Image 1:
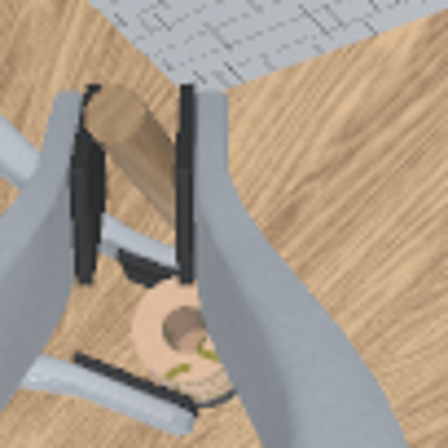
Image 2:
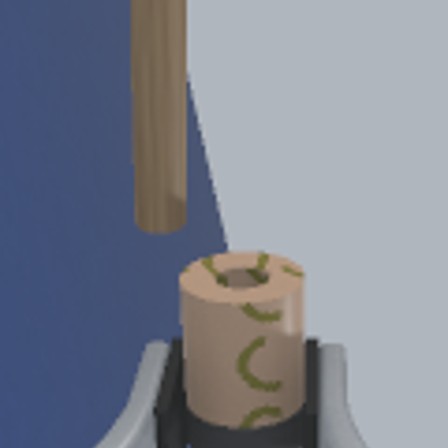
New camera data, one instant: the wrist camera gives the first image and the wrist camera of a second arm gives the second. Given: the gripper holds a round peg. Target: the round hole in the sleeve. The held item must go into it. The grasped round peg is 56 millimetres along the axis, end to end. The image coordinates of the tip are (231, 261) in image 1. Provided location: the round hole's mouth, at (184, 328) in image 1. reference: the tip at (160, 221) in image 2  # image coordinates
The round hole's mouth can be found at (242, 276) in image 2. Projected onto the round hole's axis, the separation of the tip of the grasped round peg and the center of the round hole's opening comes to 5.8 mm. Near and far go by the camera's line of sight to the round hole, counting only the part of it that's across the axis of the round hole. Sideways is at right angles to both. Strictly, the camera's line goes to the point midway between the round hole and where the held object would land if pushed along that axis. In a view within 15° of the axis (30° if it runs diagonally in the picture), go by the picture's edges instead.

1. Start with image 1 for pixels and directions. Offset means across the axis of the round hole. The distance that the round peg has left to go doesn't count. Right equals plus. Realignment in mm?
-9.9 mm
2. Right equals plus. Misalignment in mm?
9.9 mm
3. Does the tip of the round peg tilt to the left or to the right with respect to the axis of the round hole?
Right
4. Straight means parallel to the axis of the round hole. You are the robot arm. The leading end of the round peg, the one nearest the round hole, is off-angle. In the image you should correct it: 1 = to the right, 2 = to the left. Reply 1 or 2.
2
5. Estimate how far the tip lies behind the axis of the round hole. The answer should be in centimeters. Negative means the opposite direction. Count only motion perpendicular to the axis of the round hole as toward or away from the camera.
0.45
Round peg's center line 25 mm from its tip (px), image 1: (188, 207)
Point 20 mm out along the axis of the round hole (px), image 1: (165, 294)
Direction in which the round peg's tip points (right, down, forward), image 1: [0.17, 0.38, 0.91]
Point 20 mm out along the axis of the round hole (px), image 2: (238, 119)
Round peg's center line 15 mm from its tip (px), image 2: (159, 109)
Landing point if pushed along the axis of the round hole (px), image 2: (163, 264)
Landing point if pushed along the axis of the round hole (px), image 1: (234, 272)
